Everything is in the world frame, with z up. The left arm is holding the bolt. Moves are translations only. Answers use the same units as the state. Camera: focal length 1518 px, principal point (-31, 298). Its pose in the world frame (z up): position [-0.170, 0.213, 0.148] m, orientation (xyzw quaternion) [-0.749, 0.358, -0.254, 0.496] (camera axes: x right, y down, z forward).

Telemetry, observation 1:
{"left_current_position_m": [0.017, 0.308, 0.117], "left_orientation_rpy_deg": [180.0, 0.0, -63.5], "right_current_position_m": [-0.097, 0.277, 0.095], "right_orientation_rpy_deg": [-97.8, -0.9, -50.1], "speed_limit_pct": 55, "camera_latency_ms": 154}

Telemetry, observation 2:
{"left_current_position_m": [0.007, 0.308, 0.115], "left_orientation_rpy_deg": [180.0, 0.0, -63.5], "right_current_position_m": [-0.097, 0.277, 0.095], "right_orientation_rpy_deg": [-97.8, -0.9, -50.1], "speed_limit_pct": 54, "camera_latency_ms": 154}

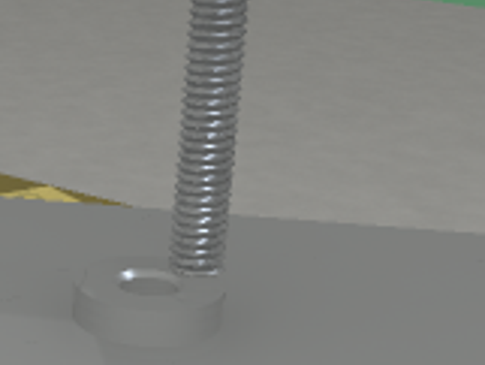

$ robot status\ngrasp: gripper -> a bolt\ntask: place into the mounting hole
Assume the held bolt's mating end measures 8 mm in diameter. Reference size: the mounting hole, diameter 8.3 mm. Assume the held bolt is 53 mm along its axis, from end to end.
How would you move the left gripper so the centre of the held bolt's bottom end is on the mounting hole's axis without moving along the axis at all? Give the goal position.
[-0.002, 0.310, 0.115]

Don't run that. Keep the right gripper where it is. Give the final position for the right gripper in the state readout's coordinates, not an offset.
[-0.097, 0.277, 0.095]
